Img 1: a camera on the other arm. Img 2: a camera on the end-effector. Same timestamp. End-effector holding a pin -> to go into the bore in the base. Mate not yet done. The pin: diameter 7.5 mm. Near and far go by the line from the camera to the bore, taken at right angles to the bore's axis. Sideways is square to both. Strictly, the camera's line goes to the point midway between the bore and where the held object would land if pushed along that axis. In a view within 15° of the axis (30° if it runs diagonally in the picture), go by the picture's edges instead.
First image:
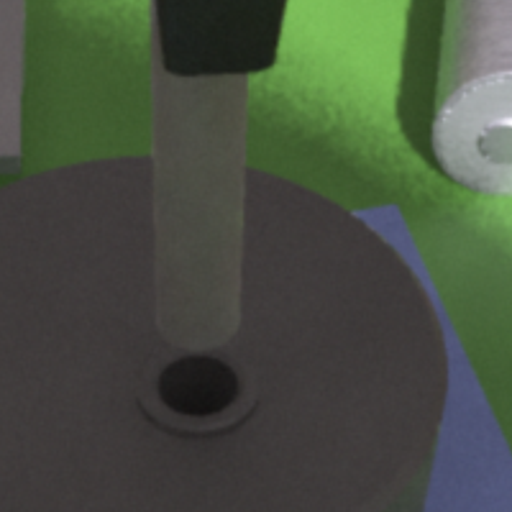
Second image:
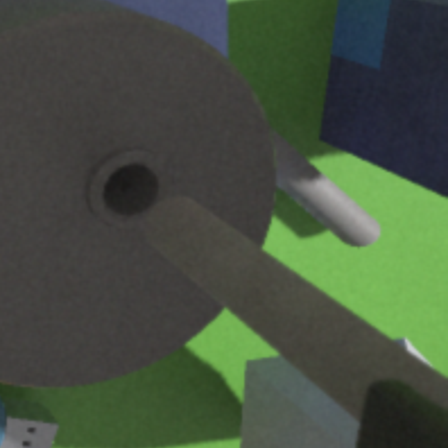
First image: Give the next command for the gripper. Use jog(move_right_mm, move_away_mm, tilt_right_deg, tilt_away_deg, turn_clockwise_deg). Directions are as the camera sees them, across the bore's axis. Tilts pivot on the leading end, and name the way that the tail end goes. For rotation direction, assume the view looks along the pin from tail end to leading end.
jog(0.1, 0.0, 0, 0, 0)
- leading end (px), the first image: (197,320)
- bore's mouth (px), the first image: (198,380)
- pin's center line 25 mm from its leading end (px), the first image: (199,89)
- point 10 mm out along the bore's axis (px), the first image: (198,304)
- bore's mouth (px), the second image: (134,192)
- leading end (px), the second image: (173,223)
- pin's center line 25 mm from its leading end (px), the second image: (363,370)
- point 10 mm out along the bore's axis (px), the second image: (184,231)
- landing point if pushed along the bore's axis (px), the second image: (134,192)
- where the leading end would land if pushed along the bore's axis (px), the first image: (197,380)
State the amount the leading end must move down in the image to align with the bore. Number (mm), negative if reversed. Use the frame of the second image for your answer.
-0.1
